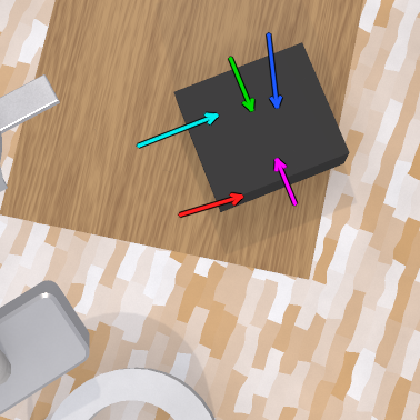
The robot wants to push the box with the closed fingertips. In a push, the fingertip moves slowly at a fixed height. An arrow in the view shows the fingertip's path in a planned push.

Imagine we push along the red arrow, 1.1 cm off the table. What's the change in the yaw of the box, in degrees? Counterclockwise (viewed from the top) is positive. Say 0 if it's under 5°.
19
